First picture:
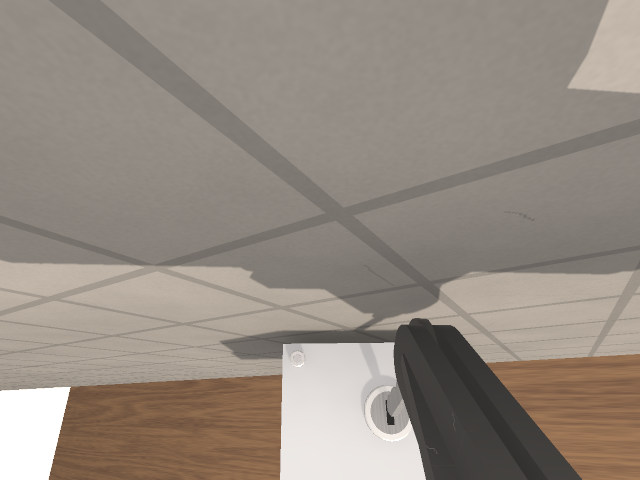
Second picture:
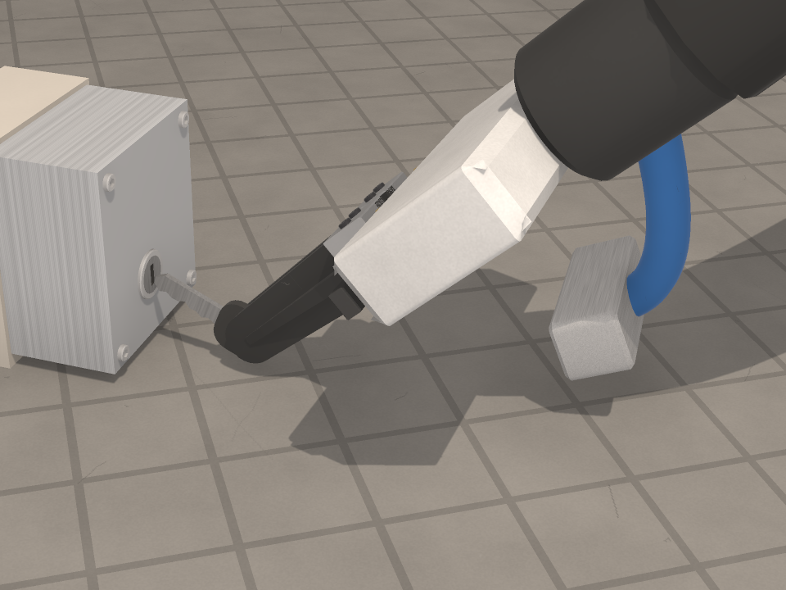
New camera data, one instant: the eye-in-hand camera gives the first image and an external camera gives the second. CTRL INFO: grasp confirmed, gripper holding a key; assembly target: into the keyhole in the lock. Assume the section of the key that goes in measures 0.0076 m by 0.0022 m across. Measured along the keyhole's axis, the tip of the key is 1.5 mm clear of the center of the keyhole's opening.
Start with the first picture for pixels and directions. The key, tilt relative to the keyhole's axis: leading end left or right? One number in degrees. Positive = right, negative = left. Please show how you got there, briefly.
Leading end at [390, 408]
10 mm back along its center line: [397, 396]
If it were straight, that would be at [396, 408]
The difference has a component of 2.1 px right
At about 3.07 px/mm, that's 2.1 / 3.07 = 0.7 mm
Its tail end leans asin(0.7 / 10) = 4° that way, so its leading end points left
Answer: -4
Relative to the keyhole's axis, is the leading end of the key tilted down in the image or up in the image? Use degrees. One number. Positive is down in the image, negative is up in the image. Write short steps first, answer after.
Leading end at [390, 408]
10 mm back along its center line: [397, 396]
If it were straight, that would be at [396, 408]
The difference has a component of 12.4 px up in the image
At about 3.4 px/mm, that's 12.4 / 3.4 = 3.6 mm
Its tail end leans asin(3.6 / 10) = 21° that way, so its leading end points down in the image
Answer: 21
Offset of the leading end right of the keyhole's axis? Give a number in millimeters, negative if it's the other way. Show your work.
Leading end at [390, 408], keyhole at [389, 412]
Gap along the axis ≈ 1.5 mm
Pushed straight in, it lands at [389, 408]
Its miss has a component of 0.2 px left
Scale that way ≈ 2.85 px/mm
Offset = 0.2 / 2.85 = 0.1 mm
Answer: -0.1
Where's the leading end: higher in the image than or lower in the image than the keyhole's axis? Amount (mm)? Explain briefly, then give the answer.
Leading end at [390, 408], keyhole at [389, 412]
Gap along the axis ≈ 1.5 mm
Pushed straight in, it lands at [389, 408]
Its miss has a component of 4.2 px up in the image
Scale that way ≈ 3.18 px/mm
Offset = 4.2 / 3.18 = 1.3 mm
Answer: higher, 1.3 mm
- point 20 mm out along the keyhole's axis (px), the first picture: [403, 414]
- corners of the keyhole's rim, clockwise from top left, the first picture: [385, 399], [392, 399], [394, 425], [387, 425]
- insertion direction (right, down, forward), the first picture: [-0.02, 0.41, 0.91]
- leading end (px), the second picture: [156, 278]
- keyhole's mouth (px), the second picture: [152, 274]
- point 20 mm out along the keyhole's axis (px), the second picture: [205, 284]
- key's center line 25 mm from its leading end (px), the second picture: [216, 314]
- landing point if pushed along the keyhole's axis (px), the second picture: [152, 277]
